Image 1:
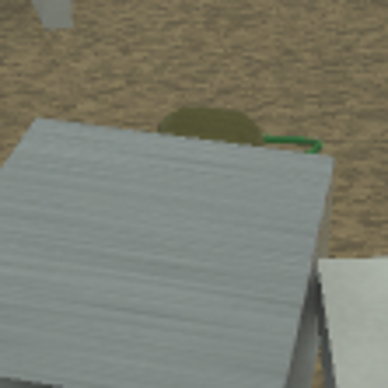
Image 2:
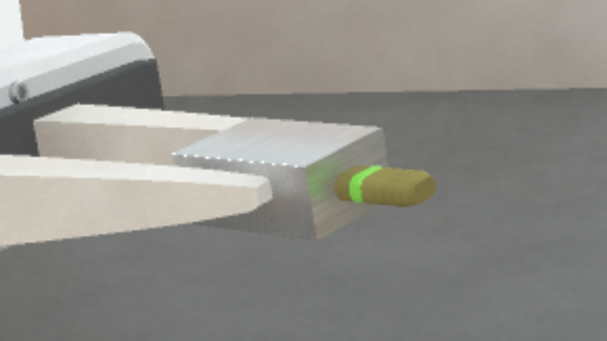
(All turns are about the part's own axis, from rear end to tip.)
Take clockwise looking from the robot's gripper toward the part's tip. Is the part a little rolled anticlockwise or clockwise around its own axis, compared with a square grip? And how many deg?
Clockwise, 4°

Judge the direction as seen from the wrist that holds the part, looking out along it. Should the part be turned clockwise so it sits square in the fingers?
No
